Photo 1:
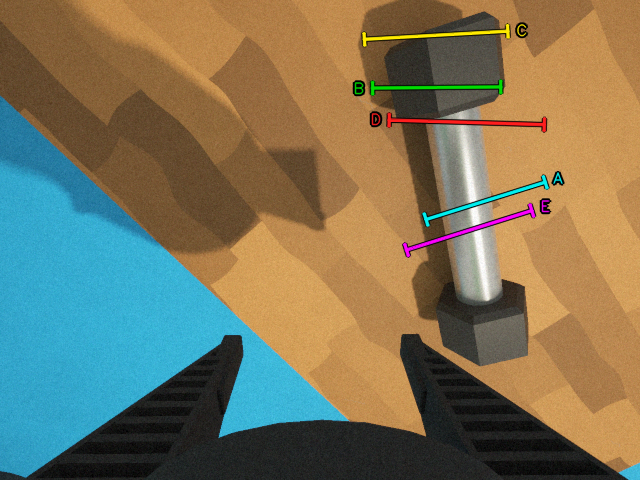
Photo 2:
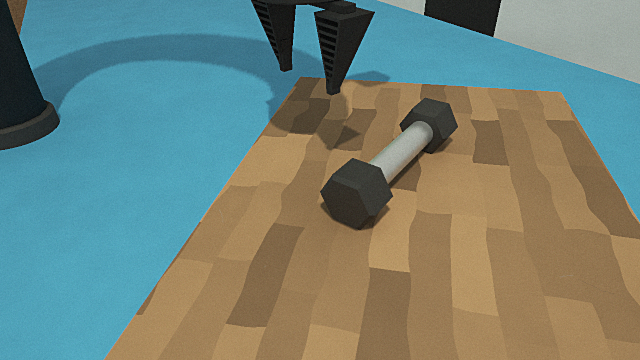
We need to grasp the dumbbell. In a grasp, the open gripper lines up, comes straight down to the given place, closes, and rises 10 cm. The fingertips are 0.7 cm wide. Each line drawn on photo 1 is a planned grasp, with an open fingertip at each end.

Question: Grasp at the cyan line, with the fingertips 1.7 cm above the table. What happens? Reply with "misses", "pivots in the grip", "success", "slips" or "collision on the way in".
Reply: success
